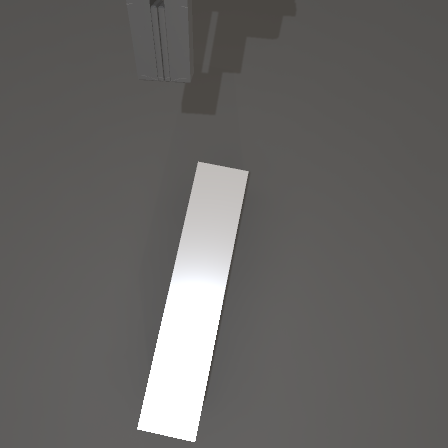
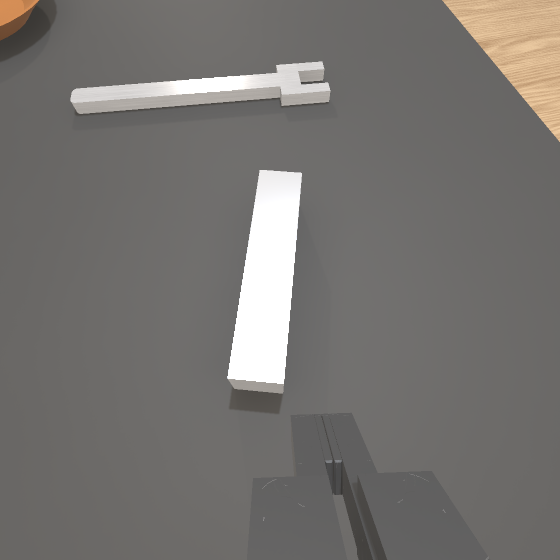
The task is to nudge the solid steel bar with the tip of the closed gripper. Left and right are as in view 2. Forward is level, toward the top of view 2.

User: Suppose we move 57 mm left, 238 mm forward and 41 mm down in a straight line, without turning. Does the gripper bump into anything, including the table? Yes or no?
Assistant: No
